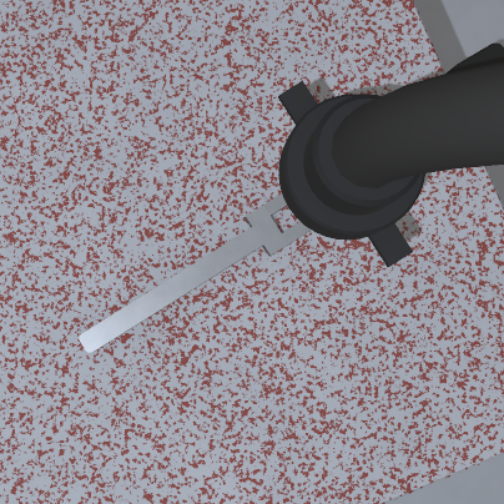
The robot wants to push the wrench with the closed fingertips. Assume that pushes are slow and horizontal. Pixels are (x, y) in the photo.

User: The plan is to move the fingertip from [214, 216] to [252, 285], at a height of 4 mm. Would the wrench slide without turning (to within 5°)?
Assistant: No.
